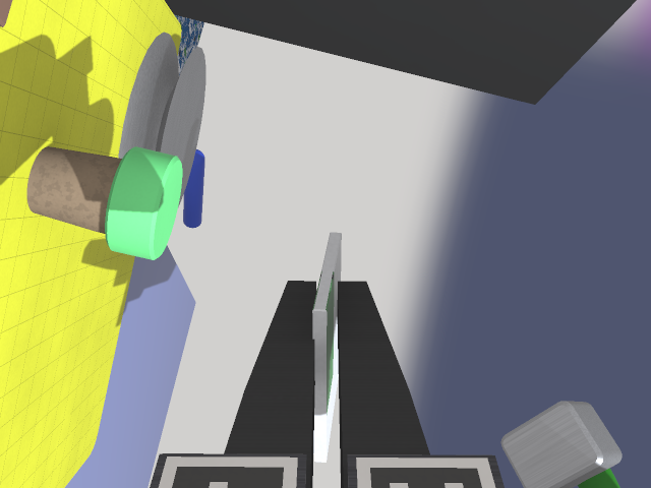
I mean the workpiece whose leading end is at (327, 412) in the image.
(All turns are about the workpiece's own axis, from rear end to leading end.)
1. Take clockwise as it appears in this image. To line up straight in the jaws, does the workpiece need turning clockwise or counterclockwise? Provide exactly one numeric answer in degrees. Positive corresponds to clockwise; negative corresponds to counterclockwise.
-6
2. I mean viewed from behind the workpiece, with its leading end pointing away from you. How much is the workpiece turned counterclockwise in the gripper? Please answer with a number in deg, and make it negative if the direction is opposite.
-6
